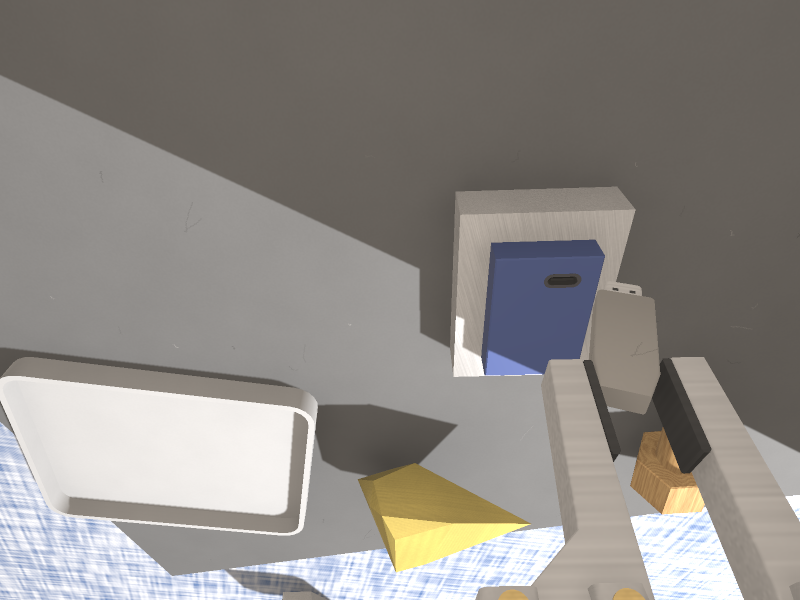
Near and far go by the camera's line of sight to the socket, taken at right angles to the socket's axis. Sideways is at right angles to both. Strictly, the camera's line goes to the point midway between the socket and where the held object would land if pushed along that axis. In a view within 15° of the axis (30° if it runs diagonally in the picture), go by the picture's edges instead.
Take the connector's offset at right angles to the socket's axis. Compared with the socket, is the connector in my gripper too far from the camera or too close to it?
It's too close to the camera.
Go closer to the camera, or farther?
Farther.
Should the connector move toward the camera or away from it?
away
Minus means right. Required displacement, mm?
12 mm
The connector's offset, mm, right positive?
12 mm
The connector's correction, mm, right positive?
-12 mm
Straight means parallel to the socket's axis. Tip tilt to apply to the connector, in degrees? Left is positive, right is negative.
+16°
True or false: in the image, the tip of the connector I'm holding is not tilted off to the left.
True
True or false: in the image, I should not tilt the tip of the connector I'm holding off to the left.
False
